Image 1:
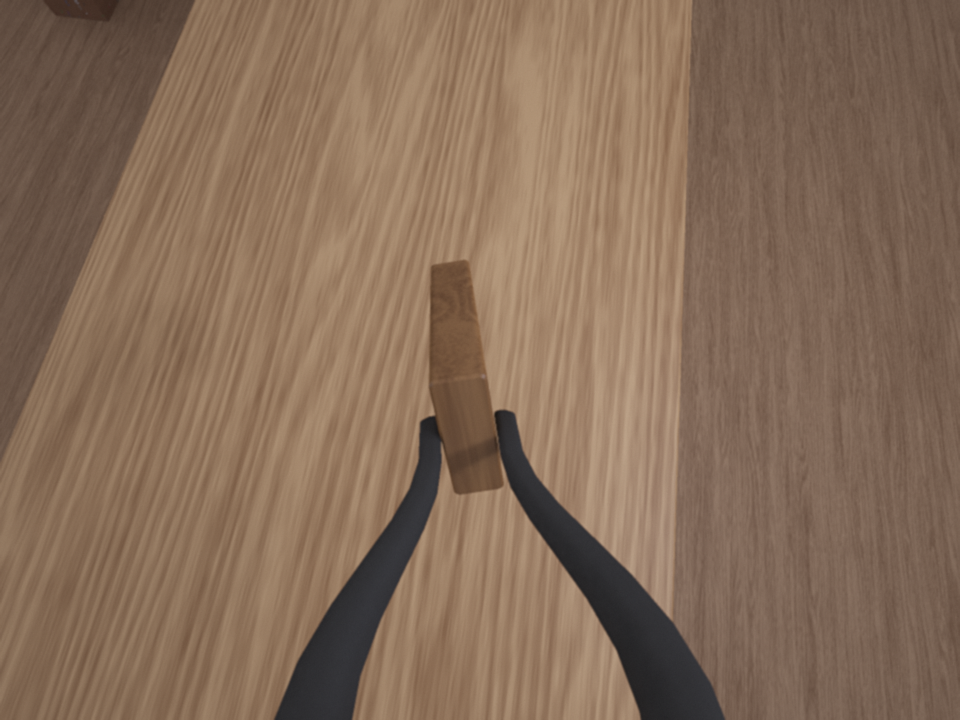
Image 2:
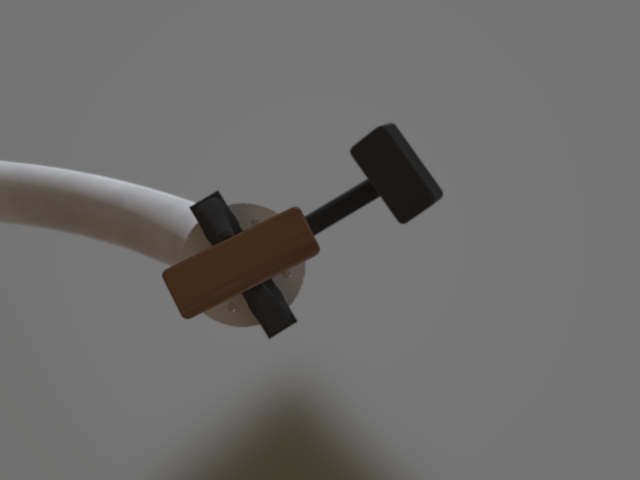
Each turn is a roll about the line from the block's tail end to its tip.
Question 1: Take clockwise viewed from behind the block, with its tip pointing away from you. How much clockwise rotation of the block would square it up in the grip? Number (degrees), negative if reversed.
5

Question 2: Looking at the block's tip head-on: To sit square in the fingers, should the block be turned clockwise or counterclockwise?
counterclockwise

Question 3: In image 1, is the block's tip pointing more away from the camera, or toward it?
away

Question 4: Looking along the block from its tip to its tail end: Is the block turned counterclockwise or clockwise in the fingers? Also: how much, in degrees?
5° clockwise

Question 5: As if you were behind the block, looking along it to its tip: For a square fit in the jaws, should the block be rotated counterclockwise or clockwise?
clockwise
